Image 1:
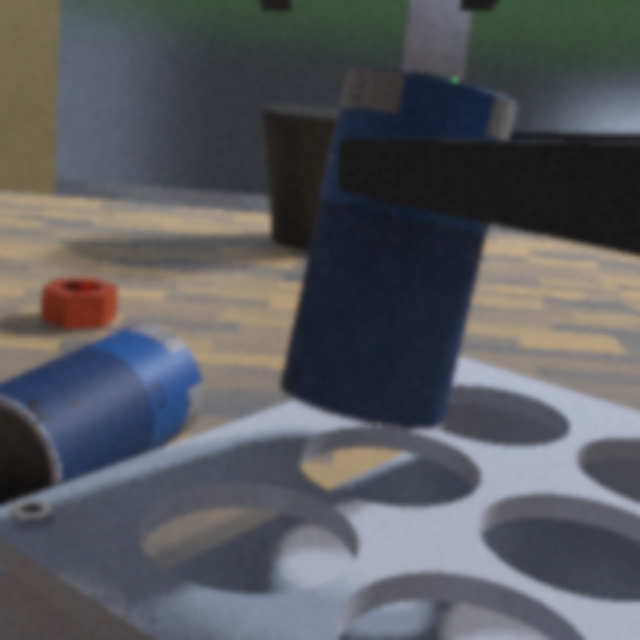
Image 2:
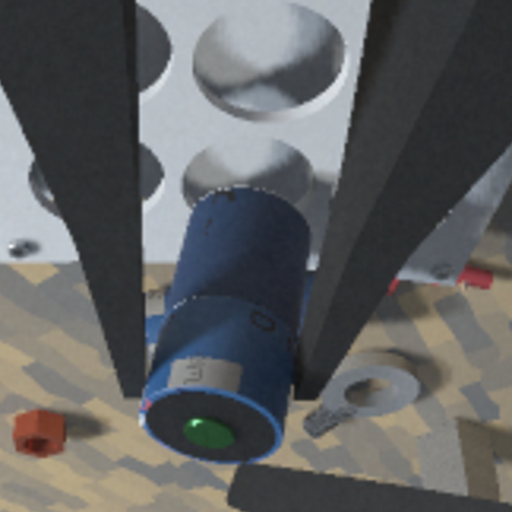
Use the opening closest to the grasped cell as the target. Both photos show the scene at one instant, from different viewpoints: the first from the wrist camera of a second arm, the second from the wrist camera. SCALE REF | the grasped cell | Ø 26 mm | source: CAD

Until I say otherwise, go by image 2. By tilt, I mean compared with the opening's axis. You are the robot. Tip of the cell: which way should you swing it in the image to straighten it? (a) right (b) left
b
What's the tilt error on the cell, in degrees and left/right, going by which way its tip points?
11° right
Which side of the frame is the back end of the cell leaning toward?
Left
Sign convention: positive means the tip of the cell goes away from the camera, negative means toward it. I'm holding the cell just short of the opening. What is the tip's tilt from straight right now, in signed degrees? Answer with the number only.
2
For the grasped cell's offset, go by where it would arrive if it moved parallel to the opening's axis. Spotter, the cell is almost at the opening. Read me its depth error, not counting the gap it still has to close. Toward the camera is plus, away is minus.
-6.0 mm
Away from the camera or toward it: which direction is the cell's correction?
Toward the camera.
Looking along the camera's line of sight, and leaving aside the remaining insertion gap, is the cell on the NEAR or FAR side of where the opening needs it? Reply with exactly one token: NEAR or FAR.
FAR
